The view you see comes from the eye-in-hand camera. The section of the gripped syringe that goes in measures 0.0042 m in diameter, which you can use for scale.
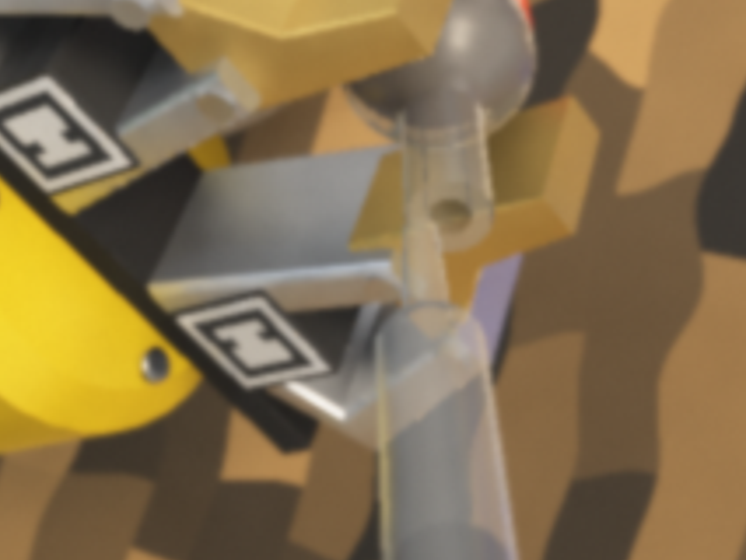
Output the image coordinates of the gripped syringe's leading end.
(419, 232)
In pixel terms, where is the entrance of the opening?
(449, 216)
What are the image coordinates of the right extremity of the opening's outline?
(472, 215)
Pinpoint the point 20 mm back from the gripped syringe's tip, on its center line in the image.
(430, 351)
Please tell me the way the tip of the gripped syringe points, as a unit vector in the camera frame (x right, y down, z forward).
[-0.03, -0.39, 0.92]
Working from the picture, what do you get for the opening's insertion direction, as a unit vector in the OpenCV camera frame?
[-0.02, -0.53, 0.85]
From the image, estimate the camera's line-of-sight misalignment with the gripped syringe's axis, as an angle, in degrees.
30
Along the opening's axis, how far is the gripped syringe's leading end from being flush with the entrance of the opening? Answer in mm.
11.0 mm
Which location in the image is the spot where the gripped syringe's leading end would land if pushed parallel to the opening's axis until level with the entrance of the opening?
(415, 163)
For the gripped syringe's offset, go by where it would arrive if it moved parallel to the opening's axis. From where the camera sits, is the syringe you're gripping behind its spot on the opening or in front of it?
In front
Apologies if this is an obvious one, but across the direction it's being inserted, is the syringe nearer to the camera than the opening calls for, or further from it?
nearer
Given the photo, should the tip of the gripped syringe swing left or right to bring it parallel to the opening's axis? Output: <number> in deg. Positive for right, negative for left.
+1
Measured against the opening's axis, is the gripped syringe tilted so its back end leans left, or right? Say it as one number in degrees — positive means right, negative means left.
+1
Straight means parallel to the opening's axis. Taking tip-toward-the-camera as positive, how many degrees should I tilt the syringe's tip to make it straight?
9 degrees
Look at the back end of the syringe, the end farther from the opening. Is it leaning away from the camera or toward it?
Toward it
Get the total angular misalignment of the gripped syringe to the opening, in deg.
9
